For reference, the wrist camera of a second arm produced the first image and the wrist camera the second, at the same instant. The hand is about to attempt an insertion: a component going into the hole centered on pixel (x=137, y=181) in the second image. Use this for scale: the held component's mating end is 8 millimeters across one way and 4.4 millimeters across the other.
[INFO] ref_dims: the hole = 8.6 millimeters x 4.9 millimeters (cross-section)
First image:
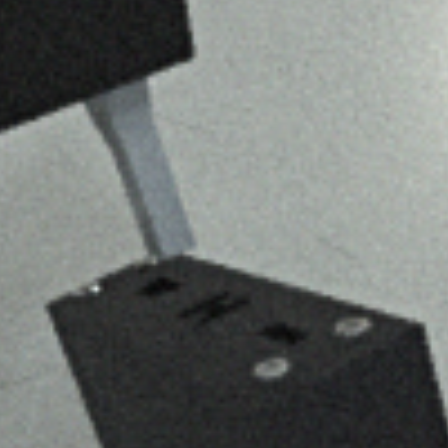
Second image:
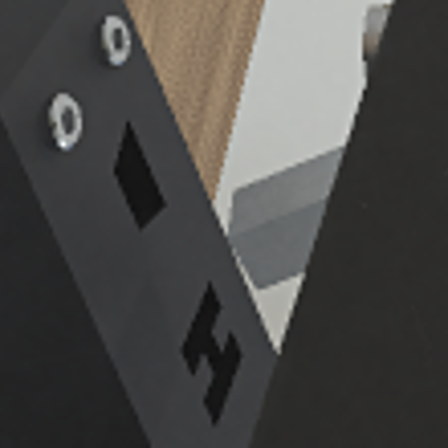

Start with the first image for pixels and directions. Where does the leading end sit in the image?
[171, 252]

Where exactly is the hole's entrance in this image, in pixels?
[158, 287]

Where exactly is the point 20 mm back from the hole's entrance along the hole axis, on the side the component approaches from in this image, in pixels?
[111, 153]

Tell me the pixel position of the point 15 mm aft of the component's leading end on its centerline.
[133, 143]

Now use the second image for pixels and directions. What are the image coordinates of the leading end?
[247, 247]

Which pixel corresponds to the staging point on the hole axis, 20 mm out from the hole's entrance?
[365, 122]

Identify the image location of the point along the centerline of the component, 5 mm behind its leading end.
[301, 225]

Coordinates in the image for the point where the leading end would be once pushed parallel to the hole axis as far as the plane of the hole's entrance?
[176, 265]

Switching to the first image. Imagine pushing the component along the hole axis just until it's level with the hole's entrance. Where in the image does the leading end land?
[186, 296]

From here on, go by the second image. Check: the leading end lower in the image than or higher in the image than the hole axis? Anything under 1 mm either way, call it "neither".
Lower

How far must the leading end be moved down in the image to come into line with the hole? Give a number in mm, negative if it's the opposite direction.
-7

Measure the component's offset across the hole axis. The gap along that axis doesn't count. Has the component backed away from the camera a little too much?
Yes

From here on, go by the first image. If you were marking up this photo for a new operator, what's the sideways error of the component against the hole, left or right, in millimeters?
Right, 3 mm

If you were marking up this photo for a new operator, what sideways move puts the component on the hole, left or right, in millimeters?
Left, 3 mm
